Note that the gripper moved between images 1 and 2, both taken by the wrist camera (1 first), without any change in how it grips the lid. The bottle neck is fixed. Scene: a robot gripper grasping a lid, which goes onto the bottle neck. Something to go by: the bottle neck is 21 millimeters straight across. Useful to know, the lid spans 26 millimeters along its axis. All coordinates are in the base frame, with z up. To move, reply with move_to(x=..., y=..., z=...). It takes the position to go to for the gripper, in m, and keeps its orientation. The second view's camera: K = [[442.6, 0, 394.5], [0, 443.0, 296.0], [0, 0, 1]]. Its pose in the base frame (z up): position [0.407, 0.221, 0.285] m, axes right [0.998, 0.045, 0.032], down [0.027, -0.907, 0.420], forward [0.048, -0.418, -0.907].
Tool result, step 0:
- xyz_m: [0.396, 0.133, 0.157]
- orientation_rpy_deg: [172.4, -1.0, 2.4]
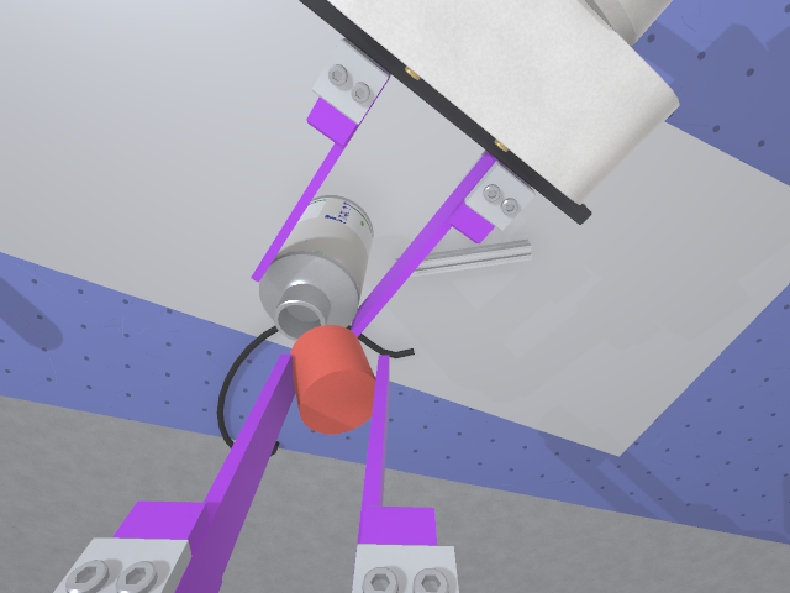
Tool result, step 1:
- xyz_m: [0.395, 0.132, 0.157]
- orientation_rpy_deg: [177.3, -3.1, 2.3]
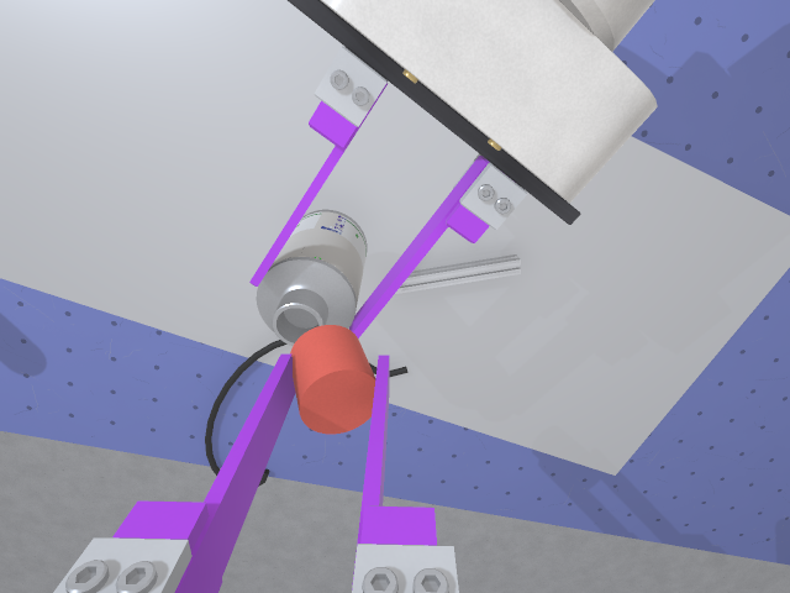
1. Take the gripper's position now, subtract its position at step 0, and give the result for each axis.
[-0.001, -0.001, 0.000]
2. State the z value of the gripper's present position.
0.157
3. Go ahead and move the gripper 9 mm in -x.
move_to(x=0.386, y=0.132, z=0.157)
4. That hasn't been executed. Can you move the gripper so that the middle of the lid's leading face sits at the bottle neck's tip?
move_to(x=0.382, y=0.133, z=0.138)
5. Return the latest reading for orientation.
[177.3, -3.1, 2.3]
